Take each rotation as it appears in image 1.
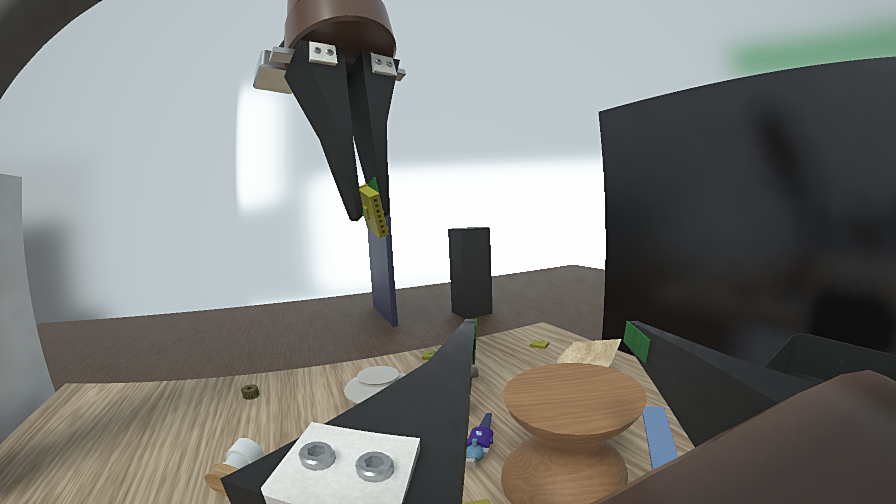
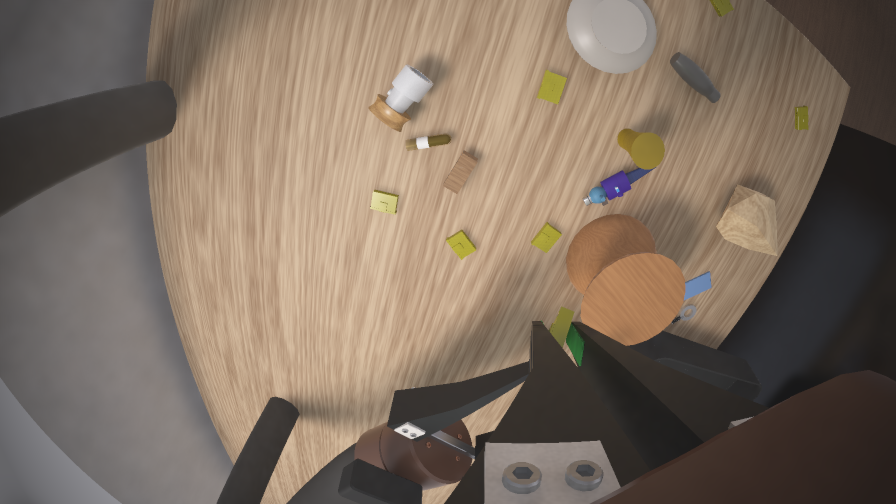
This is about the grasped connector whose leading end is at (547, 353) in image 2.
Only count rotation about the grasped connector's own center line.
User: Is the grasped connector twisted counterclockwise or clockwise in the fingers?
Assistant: Counterclockwise
